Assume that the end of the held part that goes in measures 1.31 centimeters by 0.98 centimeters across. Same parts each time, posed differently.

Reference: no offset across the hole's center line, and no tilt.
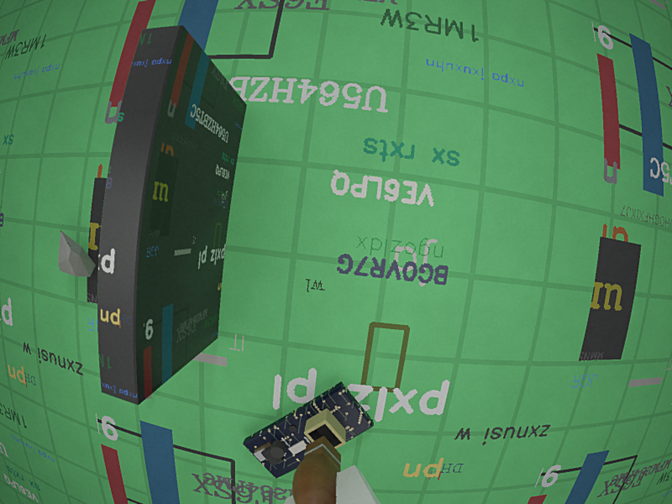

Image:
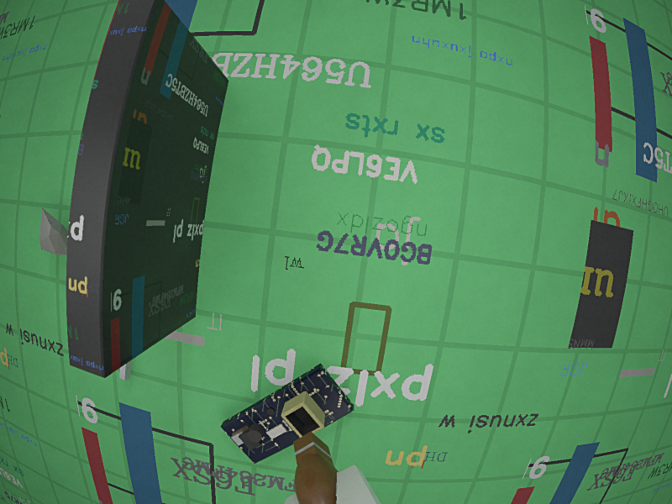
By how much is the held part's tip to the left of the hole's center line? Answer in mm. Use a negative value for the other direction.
-5.2
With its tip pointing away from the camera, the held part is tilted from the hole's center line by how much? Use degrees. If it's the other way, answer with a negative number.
-8.0
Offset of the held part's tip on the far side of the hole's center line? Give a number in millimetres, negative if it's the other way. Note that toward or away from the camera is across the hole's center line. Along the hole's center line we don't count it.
5.3
